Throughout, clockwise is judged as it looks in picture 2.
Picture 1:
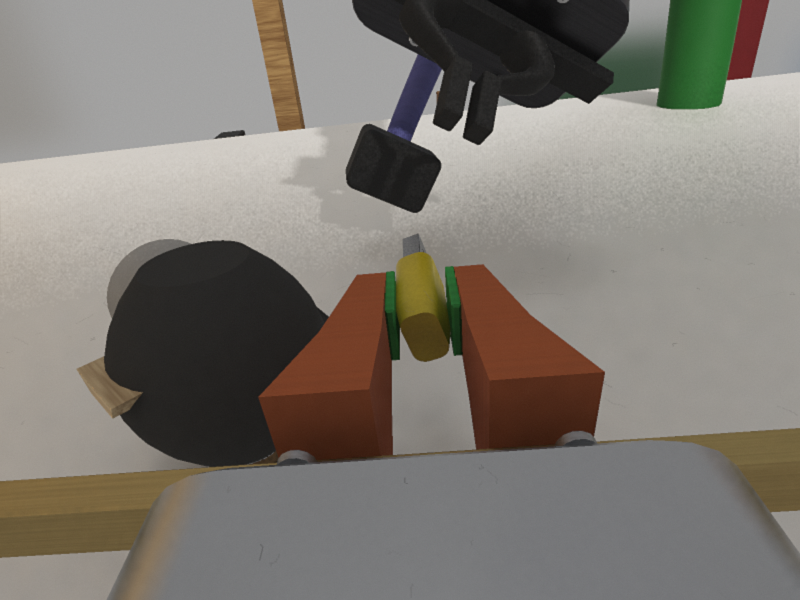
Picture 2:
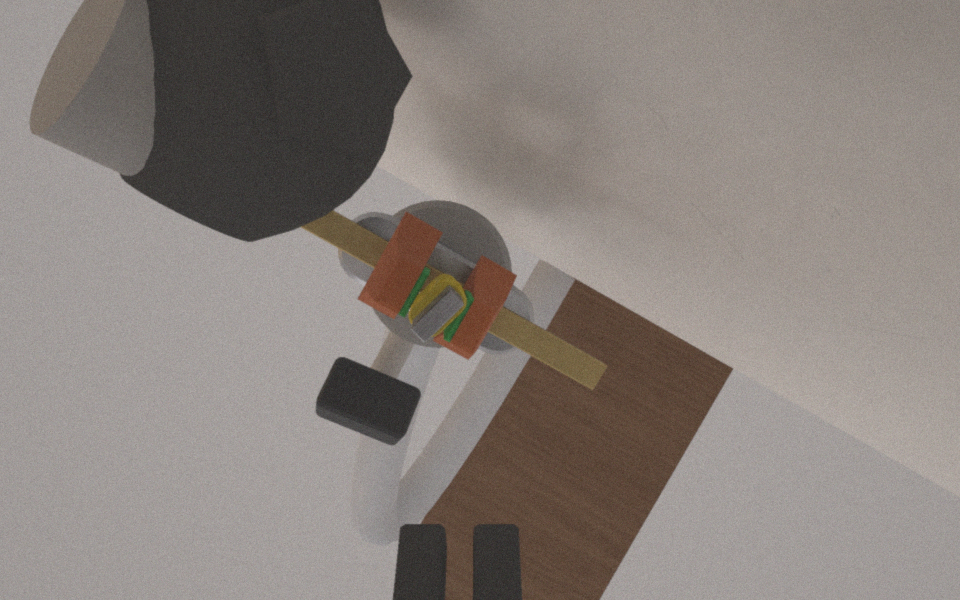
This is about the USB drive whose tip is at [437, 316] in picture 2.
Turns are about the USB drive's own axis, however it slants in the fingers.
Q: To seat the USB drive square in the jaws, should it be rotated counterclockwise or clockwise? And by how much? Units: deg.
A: counterclockwise, 16°
